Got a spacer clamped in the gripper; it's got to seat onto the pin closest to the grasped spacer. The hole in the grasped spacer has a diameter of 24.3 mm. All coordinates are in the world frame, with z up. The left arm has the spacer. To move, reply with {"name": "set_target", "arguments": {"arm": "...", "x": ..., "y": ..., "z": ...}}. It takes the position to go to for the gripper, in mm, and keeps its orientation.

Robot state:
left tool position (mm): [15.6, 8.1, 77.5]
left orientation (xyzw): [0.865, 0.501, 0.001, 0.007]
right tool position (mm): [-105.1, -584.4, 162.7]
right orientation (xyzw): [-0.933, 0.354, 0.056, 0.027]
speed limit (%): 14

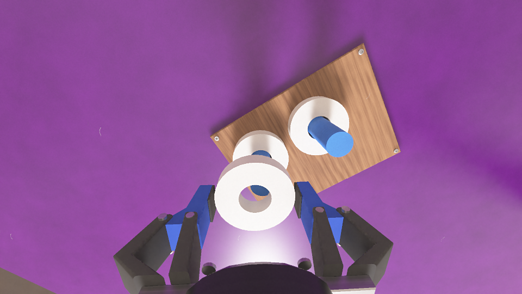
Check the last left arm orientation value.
[0.865, 0.501, 0.001, 0.007]
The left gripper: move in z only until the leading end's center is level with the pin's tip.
{"name": "set_target", "arguments": {"arm": "left", "x": 15.6, "y": 8.1, "z": 73.4}}
